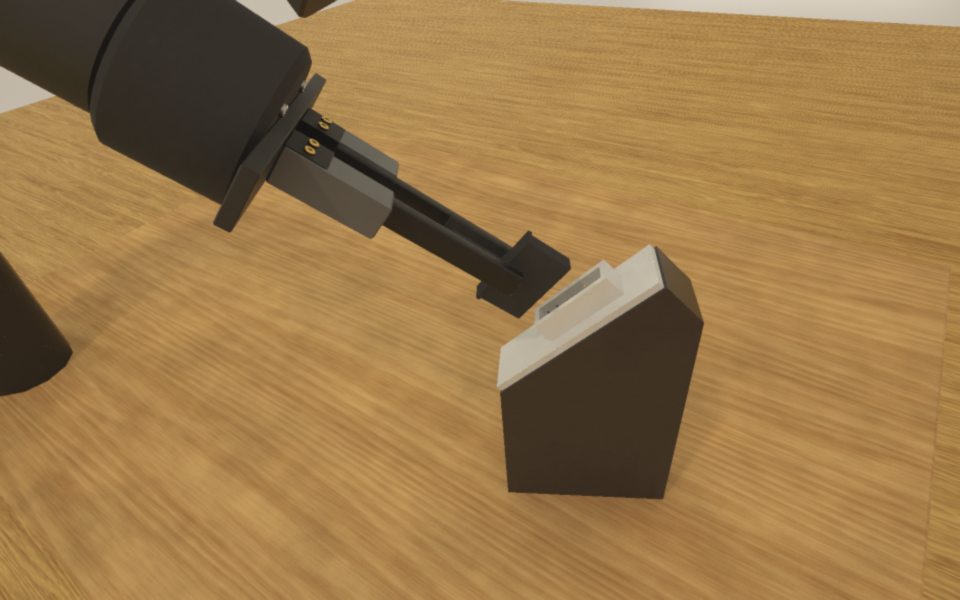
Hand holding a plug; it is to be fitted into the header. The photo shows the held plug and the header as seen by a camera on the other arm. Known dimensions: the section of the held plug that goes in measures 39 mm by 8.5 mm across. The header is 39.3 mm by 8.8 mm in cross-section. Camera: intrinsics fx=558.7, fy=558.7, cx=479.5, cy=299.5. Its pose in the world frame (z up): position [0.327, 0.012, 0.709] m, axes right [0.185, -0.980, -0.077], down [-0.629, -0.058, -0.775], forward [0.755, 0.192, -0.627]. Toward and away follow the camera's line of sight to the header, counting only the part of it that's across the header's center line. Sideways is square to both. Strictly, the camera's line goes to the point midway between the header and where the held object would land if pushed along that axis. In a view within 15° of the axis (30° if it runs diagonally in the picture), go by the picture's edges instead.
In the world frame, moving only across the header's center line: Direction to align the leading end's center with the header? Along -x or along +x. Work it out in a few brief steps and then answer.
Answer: Move toward the bottom of the picture ≈ -6.0 mm, along [-0.52, 0.60, -0.60]
Move to the far side ≈ 1.2 mm, along [0.85, 0.42, -0.32]
x: -6.0 × -0.52 + 1.2 × 0.85 = 4.1 mm
Answer: +x
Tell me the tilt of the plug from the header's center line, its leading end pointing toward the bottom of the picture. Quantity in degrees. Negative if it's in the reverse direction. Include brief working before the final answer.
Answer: Leading end at [543, 289]
10 mm back along its center line: [527, 280]
If it were straight, that would be at [528, 277]
The difference has a component of 3.2 px toward the bottom of the picture
At about 2.14 px/mm, that's 3.2 / 2.14 = 1.5 mm
Its rear end leans asin(1.5 / 10) = 9° that way, so its leading end points toward the top of the picture
Answer: -9
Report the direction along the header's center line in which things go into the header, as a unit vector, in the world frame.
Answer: [0.06, -0.68, -0.73]
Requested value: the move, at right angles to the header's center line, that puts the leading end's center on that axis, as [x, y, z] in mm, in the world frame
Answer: [4.1, -3.1, 3.2]
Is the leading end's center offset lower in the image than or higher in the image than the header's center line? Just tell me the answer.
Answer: lower
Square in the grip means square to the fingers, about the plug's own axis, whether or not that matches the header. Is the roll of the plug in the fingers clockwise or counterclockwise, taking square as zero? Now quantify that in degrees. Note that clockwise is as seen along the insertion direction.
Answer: 9° clockwise
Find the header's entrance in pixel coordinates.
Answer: [568, 294]
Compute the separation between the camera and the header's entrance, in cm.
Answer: 27.5 cm
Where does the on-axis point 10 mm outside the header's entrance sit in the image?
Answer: [554, 282]
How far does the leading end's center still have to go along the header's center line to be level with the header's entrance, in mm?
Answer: 12.3 mm
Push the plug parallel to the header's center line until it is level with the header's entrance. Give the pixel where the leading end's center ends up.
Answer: [561, 304]
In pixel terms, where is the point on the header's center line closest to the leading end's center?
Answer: [550, 279]
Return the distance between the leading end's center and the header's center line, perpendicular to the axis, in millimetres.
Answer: 6.1
